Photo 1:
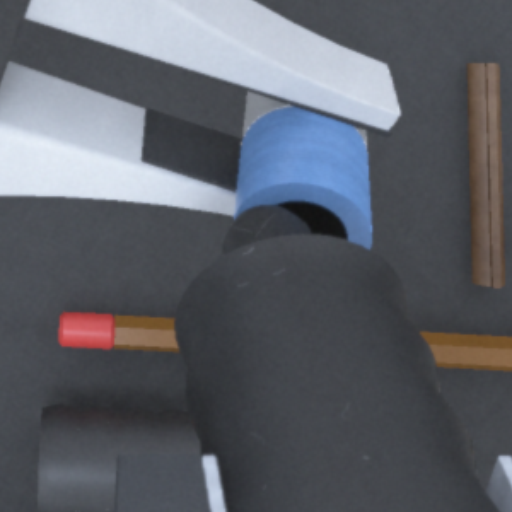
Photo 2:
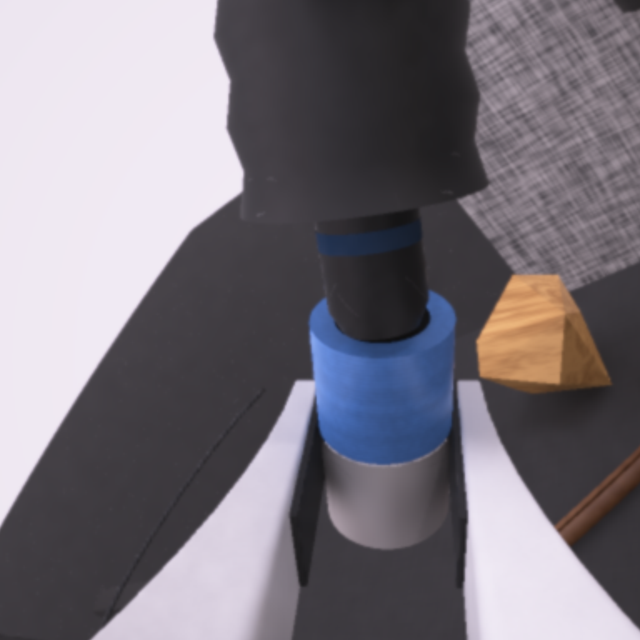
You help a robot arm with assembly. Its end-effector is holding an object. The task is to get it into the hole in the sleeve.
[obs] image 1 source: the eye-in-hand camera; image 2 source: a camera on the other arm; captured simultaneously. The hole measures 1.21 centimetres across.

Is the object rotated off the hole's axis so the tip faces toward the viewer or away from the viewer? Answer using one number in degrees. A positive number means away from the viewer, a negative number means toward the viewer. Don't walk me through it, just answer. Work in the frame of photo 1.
1

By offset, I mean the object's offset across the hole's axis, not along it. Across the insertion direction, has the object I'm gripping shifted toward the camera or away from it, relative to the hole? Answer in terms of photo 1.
It has shifted toward the camera.

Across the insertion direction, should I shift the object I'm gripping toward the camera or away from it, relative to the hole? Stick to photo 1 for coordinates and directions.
I should shift it away from the camera.

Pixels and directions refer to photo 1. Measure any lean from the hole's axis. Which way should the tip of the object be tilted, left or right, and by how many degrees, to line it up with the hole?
Right, 15 degrees

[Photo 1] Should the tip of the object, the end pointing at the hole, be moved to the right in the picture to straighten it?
Yes
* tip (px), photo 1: (262, 230)
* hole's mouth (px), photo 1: (301, 233)
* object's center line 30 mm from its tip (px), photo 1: (321, 427)
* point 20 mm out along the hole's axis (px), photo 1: (297, 355)
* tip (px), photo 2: (381, 326)
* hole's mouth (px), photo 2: (382, 317)
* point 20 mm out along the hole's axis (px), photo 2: (378, 163)
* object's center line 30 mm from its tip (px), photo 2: (347, 66)
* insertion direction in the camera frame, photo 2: [-0.01, 0.83, 0.56]
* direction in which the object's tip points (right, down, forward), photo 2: [0.11, 0.93, 0.36]
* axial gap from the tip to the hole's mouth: 2.0 mm
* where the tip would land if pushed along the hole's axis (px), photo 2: (382, 340)
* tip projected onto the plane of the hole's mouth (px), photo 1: (263, 219)

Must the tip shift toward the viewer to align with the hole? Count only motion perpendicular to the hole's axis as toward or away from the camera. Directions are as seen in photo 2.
no

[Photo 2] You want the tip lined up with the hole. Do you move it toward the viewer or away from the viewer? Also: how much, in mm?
away, 5.3 mm
